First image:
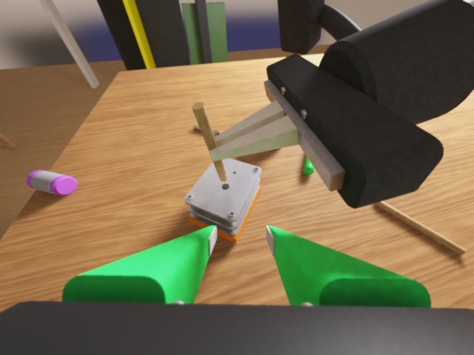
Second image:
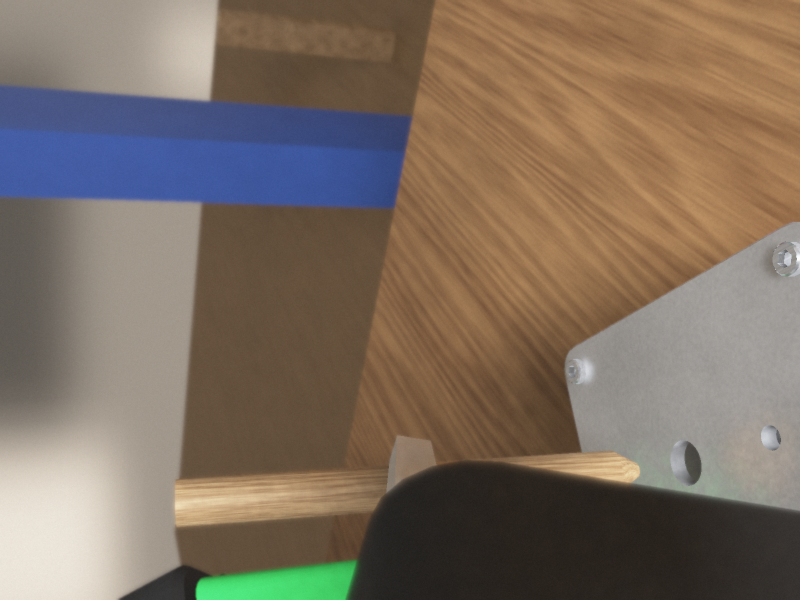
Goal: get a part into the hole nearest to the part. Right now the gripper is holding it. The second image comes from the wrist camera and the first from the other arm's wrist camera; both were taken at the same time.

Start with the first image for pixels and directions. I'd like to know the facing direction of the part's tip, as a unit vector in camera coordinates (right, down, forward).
[0.13, 0.57, 0.81]
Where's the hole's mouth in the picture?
(225, 186)
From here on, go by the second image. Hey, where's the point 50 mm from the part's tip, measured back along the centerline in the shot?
(345, 491)
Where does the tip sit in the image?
(636, 470)
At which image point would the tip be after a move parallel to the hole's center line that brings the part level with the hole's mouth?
(681, 465)
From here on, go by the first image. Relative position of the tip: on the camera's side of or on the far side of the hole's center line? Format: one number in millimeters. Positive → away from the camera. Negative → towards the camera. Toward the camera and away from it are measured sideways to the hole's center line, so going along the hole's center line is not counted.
-1.0
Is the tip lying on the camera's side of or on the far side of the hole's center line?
Camera's side
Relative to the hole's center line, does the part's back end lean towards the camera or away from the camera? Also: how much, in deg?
Towards, 7°
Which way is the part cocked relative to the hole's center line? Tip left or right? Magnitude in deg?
Right, 8°
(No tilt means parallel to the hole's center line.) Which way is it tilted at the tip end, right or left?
right
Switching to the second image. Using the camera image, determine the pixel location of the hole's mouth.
(685, 462)
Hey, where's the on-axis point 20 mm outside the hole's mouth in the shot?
(589, 473)
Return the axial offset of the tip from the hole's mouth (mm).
9.8 mm
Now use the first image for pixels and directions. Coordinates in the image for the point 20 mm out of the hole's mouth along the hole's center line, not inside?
(224, 172)
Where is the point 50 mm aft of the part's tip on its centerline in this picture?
(210, 140)
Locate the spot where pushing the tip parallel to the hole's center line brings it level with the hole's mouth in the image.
(225, 187)
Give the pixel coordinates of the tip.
(224, 180)
